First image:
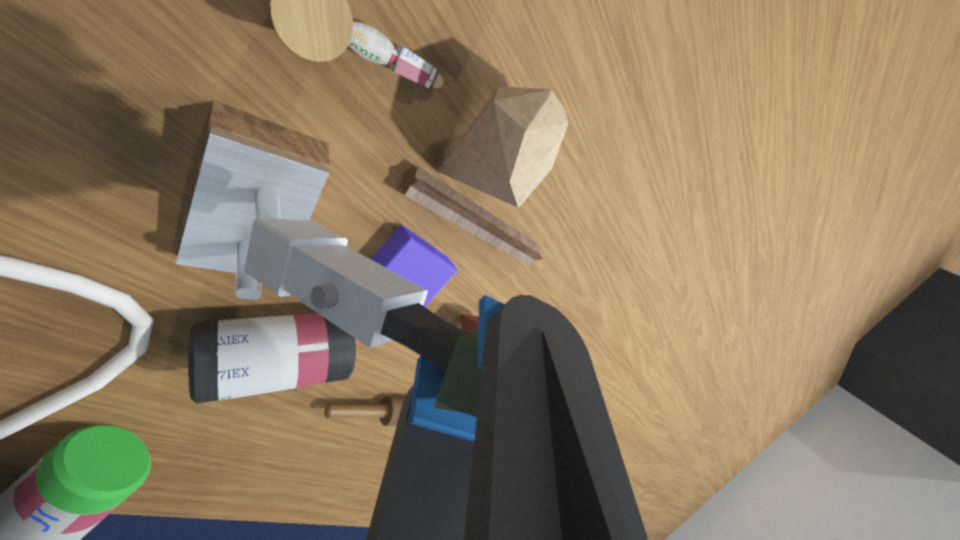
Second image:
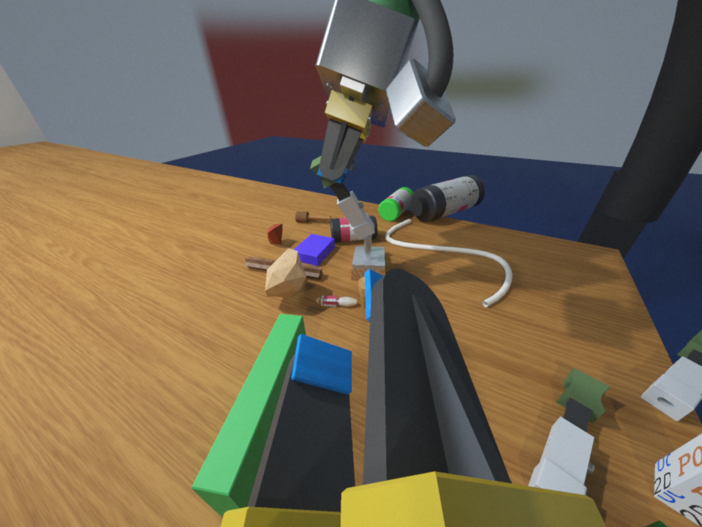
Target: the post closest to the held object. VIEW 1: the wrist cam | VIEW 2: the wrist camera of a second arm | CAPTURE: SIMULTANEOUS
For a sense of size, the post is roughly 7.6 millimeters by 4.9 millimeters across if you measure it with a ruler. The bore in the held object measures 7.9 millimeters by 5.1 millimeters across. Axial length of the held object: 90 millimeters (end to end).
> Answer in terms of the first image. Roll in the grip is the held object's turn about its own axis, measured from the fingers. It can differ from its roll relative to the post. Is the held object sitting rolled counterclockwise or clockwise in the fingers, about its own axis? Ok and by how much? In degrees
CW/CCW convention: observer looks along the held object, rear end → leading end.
14° clockwise
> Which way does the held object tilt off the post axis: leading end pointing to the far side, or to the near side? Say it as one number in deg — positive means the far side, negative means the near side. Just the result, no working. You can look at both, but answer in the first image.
+10
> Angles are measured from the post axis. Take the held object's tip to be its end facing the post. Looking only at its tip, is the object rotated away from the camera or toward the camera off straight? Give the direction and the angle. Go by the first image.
Away from the camera, 10°
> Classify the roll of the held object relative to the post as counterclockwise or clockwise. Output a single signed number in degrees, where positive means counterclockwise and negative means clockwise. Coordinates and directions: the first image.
0
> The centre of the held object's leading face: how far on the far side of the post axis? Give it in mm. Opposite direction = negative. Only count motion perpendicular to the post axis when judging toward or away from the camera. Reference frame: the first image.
-4.0
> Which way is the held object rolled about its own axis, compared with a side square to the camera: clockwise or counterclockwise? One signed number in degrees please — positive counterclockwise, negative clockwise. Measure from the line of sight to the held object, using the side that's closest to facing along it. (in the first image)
+29
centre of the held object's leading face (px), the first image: (280, 245)
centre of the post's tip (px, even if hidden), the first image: (269, 239)
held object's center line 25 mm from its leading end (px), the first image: (337, 279)
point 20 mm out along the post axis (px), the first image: (271, 282)
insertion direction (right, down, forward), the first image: [-0.39, -0.64, 0.66]
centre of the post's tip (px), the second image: (367, 237)
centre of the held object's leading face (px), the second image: (366, 231)
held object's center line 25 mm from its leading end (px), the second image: (355, 214)
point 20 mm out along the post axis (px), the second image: (368, 220)
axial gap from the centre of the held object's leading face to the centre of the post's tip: 8.4 mm
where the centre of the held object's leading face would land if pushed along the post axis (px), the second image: (366, 239)
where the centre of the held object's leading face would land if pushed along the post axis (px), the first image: (278, 228)
